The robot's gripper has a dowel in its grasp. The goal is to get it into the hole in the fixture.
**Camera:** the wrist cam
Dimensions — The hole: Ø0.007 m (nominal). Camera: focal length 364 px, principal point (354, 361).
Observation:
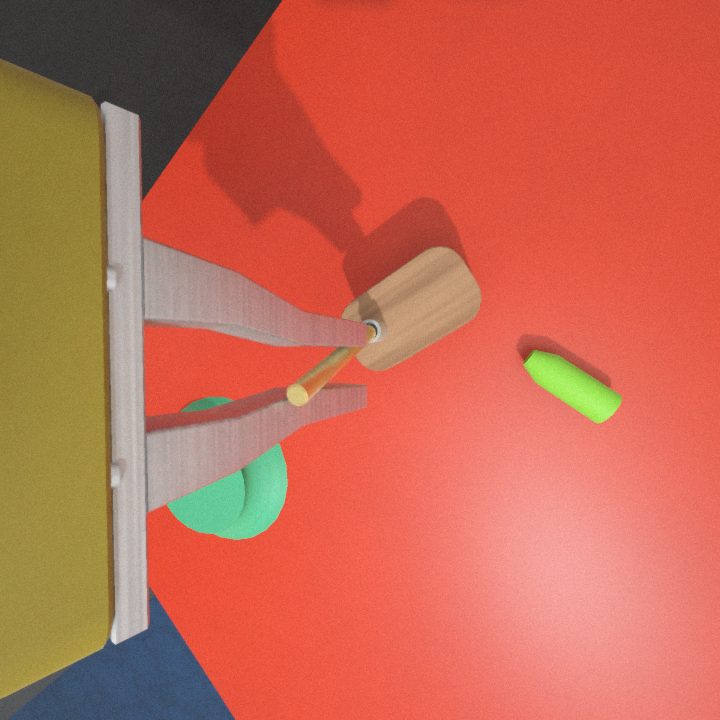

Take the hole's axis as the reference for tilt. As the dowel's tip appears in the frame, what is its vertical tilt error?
Tip tilted up
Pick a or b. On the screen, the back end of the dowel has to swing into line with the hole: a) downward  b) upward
b
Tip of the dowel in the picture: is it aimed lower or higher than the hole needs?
higher
